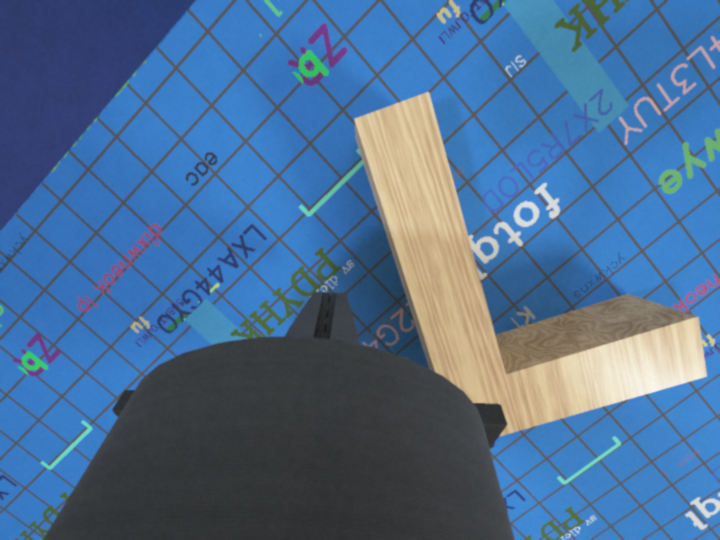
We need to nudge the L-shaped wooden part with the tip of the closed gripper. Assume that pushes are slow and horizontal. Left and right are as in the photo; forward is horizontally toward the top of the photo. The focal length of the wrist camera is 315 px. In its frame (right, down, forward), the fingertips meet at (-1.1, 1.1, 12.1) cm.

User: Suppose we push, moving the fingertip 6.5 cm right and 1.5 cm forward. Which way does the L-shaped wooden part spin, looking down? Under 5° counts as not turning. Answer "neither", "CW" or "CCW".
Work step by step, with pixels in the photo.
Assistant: The push goes from (330, 298) to (504, 259).
In the photo, it goes mostly right.
The center of mass is at (488, 308). Projected to the push's height, it's at (496, 314).
The push's line passes above the center of mass.
Pushing right, above the center of mass, turns it clockwise.
Answer: CW
